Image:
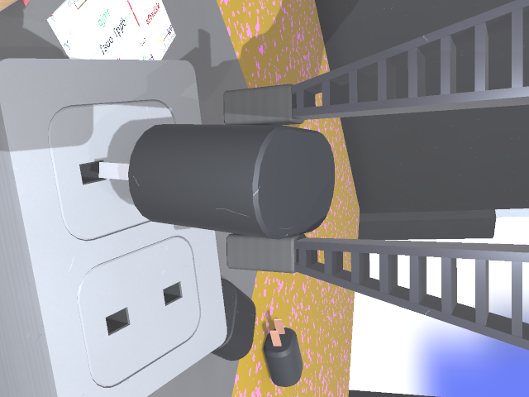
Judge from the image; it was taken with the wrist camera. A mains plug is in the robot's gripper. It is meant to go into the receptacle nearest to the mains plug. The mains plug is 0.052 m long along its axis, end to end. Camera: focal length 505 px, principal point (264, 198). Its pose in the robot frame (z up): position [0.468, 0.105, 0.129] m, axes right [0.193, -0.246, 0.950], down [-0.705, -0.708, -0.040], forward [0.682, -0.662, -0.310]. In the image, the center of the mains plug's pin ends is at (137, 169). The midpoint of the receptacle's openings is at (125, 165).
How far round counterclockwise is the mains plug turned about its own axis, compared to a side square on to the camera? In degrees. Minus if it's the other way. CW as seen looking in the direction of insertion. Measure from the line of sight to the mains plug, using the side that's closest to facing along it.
+3.0

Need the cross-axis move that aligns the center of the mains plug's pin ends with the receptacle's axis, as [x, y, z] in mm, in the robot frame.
[0.7, 1.1, 0.0]

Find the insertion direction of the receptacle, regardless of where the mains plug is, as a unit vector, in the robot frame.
[0.25, -0.16, -0.95]

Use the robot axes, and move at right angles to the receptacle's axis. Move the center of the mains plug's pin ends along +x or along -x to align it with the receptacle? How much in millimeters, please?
1 mm +x

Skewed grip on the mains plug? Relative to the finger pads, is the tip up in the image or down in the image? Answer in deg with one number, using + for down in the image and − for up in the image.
-4.7

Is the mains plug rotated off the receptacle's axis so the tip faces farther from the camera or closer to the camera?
Closer

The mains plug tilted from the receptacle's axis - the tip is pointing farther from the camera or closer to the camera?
Closer

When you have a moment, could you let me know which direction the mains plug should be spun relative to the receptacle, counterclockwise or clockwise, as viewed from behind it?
Counterclockwise

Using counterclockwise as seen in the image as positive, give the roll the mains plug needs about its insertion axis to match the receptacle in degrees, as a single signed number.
9.8

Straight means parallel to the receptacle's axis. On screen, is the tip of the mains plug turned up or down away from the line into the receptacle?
up
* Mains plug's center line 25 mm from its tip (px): (208, 175)
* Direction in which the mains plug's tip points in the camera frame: [-0.86, -0.08, 0.50]
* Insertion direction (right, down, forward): [-0.82, -0.02, 0.57]
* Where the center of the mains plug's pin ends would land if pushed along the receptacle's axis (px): (126, 170)
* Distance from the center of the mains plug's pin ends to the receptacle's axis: 1 mm
